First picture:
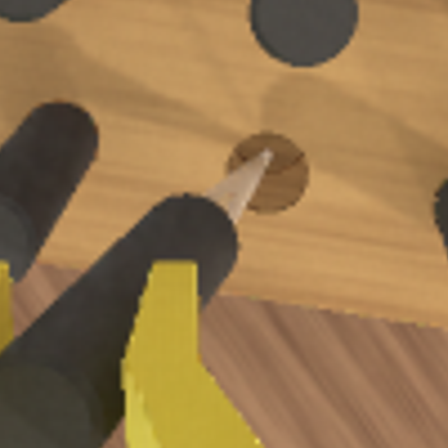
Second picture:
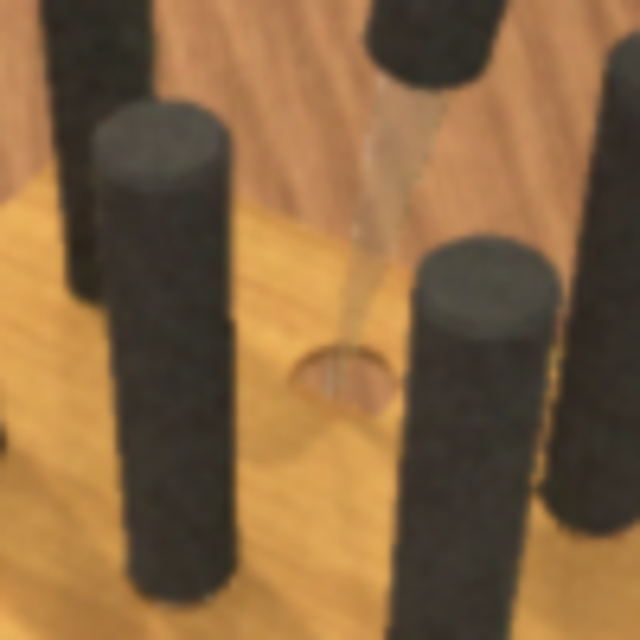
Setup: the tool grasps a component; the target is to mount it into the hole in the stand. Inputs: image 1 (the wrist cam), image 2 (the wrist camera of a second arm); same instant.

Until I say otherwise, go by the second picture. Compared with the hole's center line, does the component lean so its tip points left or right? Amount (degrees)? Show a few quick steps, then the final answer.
Tip at (331, 393)
50 mm back along its center line: (419, 73)
If it were straight, that would be at (344, 46)
The difference has a component of 75.9 px right
At about 10.06 px/mm, that's 75.9 / 10.06 = 7.5 mm
Its back end leans asin(7.5 / 50) = 9° that way, so its tip points left
So: 9° left
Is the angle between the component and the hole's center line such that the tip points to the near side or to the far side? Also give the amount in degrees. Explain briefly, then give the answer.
If it were straight, the component would be seen about 44° from end-on
It's seen about 41° from end-on
Its back end leans 44 - 41 = 3° to the near side, so its tip points to the far side
So: 3° to the far side
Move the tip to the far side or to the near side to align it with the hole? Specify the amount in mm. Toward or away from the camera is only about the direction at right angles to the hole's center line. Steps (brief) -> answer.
The second picture: tip at (331, 393), hole at (343, 383)
The first picture: tip at (267, 154), hole at (267, 173)
Let g be the gap along the axis, d the offset away from the second picture's camera, and s the offset to the right in the second picture
s ≈ -1.4 mm
In the second picture it looks -1.3 mm out along the axis: 0.69 g + 0.72 d = -1.3
In the first picture it looks -3.0 mm out along the axis: 0.23 g + 0.87 d + 0.44 s = -3.0
Solving: g = 1.3 mm, d = -3.1 mm
So: 3.1 mm to the far side
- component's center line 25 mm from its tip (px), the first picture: (235, 190)
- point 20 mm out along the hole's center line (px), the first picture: (264, 204)
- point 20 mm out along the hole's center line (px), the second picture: (348, 259)
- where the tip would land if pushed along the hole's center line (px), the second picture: (331, 402)
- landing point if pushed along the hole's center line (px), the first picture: (267, 152)
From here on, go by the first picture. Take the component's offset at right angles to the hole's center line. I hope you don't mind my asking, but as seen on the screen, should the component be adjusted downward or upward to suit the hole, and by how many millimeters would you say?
Downward, 3.5 mm
